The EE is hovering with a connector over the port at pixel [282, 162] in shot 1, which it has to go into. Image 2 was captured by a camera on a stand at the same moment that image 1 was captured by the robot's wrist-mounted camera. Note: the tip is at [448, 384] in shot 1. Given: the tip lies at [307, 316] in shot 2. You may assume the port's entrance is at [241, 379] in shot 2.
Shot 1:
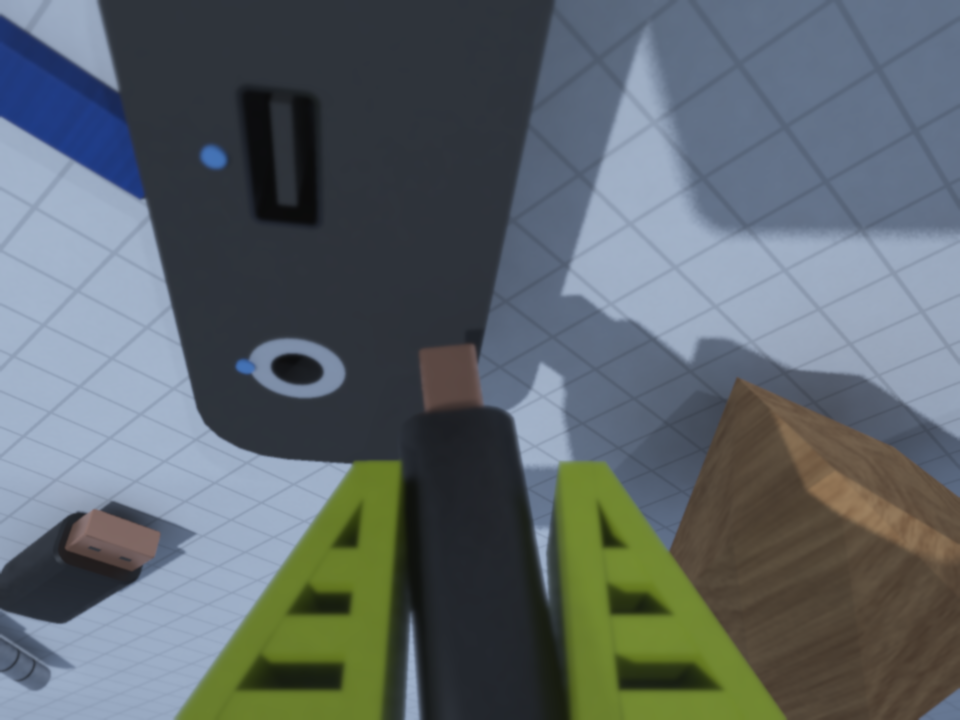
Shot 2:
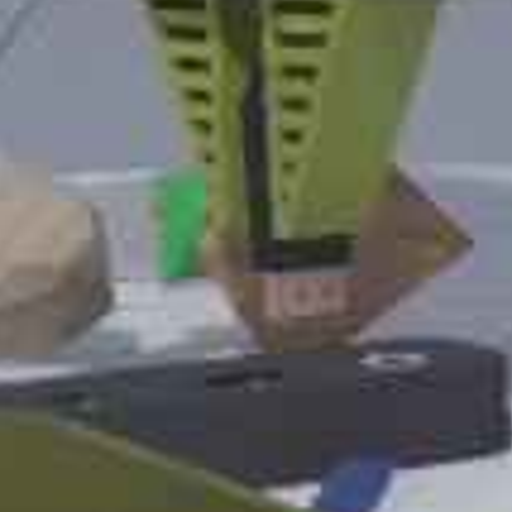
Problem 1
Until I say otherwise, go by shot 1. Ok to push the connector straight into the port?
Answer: Not yet. Swing the connector's tail end 7° to the left, pivoting on its tip. Roll it 8° clockwise, as seen from its tail end. Shift the connector 18 mm to the left and 20 mm toward the viewer. Then push it straight in.
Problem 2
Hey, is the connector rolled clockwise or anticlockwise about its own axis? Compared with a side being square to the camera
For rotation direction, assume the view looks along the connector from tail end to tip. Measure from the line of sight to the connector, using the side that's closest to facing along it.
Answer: clockwise
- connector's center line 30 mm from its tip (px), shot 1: [487, 687]
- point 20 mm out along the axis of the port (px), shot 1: [237, 343]
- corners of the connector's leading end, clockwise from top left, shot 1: [418, 347], [474, 341], [474, 417], [425, 423]
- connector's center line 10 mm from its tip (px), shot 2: [302, 257]
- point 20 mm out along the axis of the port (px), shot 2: [238, 255]
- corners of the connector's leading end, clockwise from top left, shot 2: [265, 320], [328, 313], [347, 312], [284, 319]
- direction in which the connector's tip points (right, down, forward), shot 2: [0.08, 1.00, -0.01]
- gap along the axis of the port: 6 mm
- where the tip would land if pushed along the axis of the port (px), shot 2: [307, 351]
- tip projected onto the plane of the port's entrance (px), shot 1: [450, 339]
